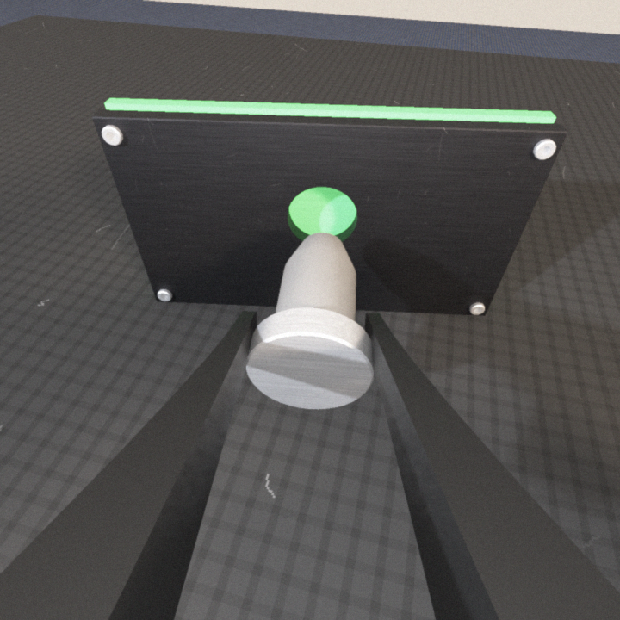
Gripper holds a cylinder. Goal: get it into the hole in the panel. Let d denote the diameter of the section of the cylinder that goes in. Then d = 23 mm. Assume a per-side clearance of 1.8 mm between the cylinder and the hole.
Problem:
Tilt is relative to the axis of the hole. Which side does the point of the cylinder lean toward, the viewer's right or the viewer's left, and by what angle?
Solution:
The viewer's right, 2.1°
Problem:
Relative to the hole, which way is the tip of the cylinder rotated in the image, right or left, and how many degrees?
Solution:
Right, 2.1 degrees
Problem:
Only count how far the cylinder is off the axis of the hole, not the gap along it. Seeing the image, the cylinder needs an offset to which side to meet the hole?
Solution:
The left
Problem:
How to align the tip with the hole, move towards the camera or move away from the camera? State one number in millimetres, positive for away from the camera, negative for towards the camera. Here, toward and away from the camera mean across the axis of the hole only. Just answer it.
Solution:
2.1
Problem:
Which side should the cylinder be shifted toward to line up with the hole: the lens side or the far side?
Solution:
the far side
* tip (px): (322, 250)
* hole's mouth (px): (322, 218)
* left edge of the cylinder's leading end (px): (301, 248)
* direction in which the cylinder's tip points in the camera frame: [0.09, -0.71, 0.70]
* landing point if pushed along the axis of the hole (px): (324, 213)
